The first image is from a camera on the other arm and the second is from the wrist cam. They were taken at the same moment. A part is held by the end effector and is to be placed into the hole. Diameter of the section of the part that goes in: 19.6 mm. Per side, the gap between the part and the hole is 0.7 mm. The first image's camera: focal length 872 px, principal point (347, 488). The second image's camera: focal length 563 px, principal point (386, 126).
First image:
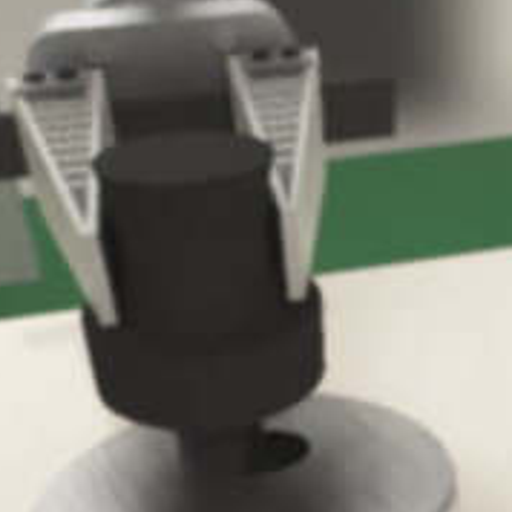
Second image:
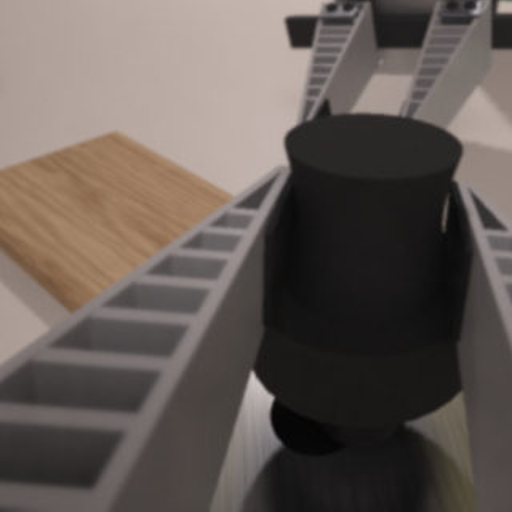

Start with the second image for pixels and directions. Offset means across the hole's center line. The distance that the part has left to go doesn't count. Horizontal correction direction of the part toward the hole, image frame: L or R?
L
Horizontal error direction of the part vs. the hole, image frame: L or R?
R
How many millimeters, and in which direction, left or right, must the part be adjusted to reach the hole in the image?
9.2 mm, left
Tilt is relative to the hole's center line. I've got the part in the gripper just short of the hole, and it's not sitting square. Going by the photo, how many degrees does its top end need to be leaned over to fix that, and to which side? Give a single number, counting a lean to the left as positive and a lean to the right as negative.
-2°
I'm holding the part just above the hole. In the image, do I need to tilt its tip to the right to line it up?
No
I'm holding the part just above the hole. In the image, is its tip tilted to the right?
Yes
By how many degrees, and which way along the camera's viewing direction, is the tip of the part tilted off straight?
7° toward the camera
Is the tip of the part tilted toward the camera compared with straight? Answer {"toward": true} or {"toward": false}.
{"toward": true}
